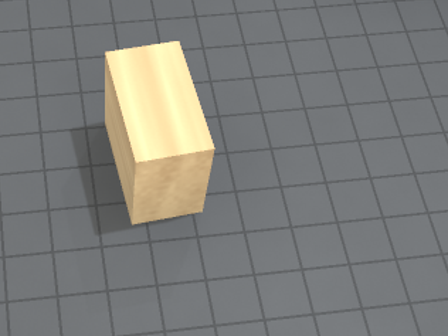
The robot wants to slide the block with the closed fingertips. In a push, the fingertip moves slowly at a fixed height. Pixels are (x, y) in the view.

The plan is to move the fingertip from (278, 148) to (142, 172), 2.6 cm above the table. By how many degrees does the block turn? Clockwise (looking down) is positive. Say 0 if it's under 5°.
58
